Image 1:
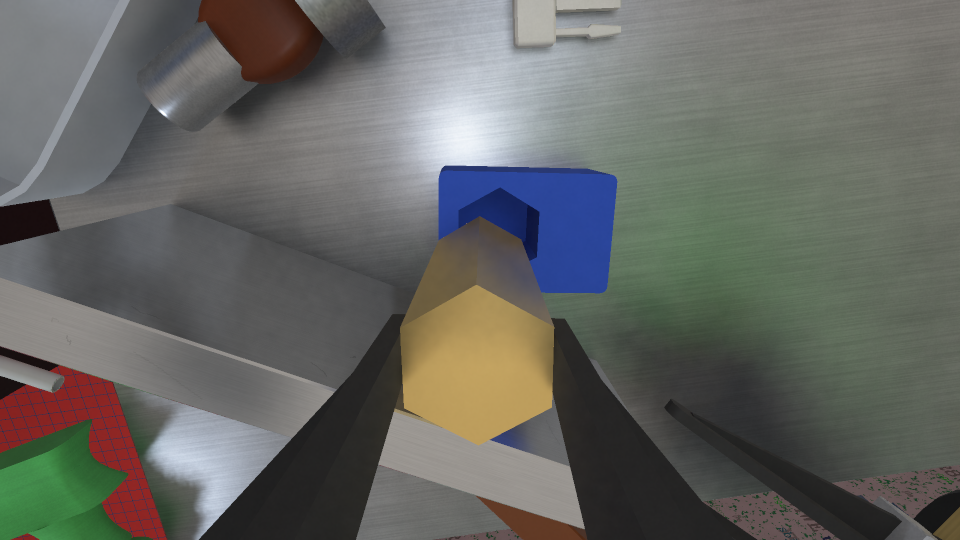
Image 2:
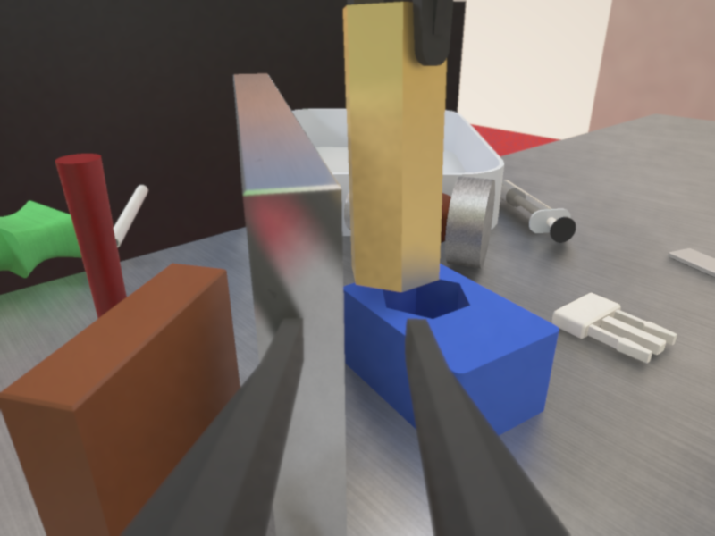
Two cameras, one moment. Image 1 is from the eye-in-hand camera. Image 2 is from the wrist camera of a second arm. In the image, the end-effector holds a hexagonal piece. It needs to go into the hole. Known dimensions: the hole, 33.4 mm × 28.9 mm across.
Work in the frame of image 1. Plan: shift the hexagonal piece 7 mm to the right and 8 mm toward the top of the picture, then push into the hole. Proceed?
Not yet. Tilt the hexagonal piece's tail end 3 degrees to the right, pivoting on its tip. Turn it 2 degrees clockwise, as seen from its tail end. Then make that move, and push it straight in.
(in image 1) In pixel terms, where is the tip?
[480, 262]
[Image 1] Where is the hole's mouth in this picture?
[498, 234]
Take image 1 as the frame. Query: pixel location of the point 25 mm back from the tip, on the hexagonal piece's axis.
[479, 282]
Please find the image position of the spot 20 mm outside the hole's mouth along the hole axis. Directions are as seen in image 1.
[503, 245]
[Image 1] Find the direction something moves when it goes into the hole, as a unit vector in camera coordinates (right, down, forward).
[-0.05, -0.26, 0.96]
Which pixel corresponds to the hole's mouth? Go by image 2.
[424, 294]
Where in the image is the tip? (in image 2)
[394, 272]
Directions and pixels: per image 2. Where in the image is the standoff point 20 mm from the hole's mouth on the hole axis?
[427, 242]
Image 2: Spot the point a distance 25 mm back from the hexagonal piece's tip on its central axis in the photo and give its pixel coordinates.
[393, 203]
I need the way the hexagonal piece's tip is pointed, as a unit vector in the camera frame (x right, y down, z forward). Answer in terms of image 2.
[0.03, 0.92, 0.38]
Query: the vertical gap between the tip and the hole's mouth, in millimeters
8
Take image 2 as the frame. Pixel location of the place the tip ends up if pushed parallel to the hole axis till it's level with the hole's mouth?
[393, 293]
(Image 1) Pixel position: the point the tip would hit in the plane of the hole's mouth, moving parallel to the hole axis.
[479, 257]
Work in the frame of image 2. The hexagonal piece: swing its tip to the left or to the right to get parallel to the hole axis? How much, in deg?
2 degrees left
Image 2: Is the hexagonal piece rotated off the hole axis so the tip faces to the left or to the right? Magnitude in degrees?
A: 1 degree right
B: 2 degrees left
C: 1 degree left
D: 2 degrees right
D
